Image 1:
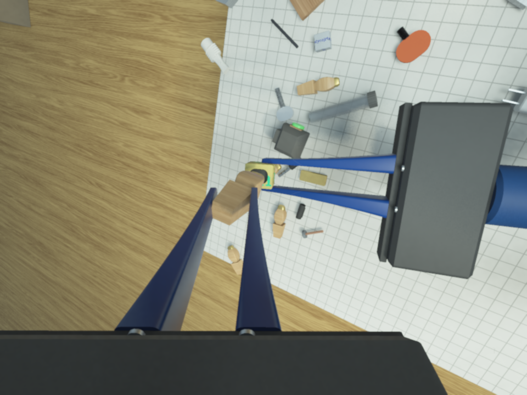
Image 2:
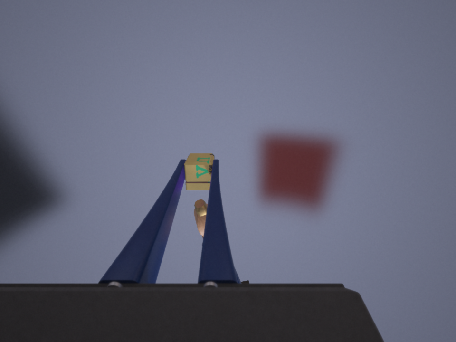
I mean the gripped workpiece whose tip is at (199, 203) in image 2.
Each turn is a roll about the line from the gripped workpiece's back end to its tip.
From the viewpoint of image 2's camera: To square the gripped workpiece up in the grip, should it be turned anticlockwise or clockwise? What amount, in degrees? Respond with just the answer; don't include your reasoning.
clockwise, 16°
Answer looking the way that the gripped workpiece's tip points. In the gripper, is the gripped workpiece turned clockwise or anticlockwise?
clockwise
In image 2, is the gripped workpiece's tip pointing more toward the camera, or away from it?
toward
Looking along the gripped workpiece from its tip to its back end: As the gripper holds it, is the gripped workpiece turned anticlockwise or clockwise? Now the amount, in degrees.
anticlockwise, 16°
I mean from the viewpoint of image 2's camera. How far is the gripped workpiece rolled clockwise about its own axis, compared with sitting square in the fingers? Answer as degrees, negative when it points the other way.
-16
